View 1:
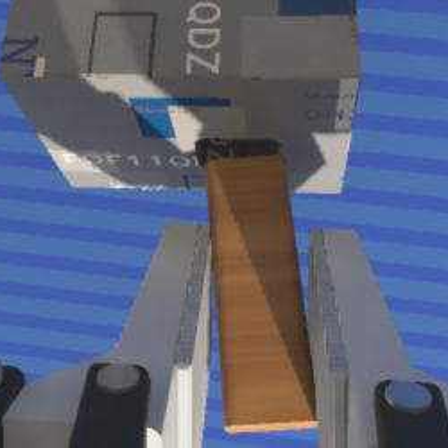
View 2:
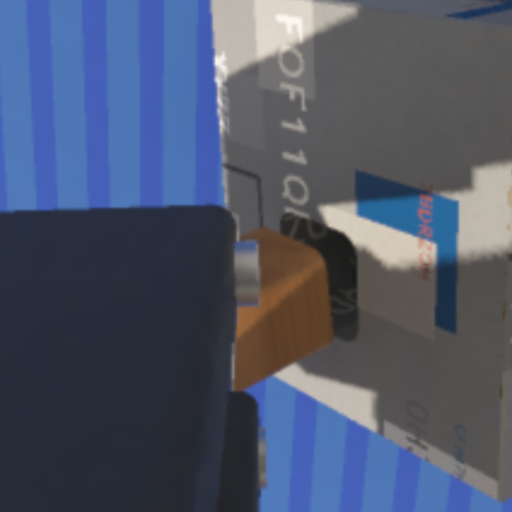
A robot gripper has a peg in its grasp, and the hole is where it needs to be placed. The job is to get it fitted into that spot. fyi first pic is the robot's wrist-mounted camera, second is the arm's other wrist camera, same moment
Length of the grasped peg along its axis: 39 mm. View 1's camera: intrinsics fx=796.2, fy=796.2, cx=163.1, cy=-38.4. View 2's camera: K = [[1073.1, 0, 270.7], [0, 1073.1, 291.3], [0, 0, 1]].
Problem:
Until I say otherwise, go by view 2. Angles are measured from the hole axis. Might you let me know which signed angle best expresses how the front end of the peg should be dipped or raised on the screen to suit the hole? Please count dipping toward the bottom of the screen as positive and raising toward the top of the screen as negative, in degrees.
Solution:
+5.2°
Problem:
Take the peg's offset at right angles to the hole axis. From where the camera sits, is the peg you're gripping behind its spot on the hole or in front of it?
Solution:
Behind
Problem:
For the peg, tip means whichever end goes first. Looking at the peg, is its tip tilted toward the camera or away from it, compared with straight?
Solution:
toward
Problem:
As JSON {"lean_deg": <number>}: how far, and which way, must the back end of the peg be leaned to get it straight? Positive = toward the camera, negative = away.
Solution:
{"lean_deg": 3.5}
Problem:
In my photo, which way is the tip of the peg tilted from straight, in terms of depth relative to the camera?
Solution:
Toward the camera
